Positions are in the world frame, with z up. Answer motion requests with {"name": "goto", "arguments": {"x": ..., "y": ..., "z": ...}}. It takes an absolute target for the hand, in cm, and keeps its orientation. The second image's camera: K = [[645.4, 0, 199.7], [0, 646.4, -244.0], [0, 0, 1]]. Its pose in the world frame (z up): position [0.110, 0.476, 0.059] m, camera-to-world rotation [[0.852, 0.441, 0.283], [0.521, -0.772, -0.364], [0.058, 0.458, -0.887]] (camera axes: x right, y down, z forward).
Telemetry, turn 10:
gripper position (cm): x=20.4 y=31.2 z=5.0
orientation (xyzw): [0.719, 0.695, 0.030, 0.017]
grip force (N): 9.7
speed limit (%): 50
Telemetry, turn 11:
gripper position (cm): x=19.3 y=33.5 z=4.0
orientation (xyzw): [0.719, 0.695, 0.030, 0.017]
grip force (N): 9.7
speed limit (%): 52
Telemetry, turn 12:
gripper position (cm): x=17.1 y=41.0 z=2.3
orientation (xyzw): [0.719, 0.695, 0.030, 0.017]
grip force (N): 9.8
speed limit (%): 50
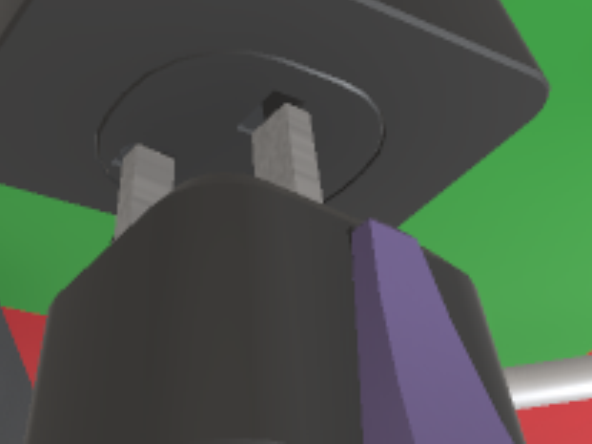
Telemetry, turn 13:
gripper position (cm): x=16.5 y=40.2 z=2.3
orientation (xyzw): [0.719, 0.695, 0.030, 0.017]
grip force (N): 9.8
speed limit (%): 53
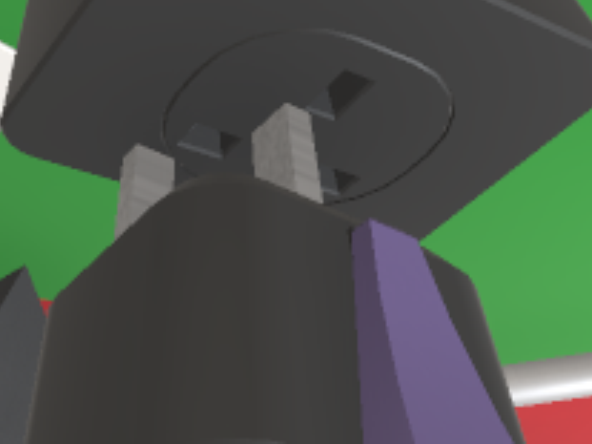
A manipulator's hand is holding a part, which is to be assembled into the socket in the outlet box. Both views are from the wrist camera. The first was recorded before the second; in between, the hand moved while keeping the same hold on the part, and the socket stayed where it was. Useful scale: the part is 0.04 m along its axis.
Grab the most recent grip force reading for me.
9.8 N

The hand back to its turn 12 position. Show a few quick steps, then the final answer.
Now at x=16.5 y=40.2 z=2.3
Move by x=0.6 y=0.8 z=0.0
x: 16.5 + 0.6 = 17.1
y: 40.2 + 0.8 = 41.0
z: 2.3 + 0.0 = 2.3
=> {"name": "goto", "arguments": {"x": 17.1, "y": 41.0, "z": 2.3}}

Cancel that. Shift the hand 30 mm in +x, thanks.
{"name": "goto", "arguments": {"x": 19.5, "y": 40.2, "z": 2.3}}
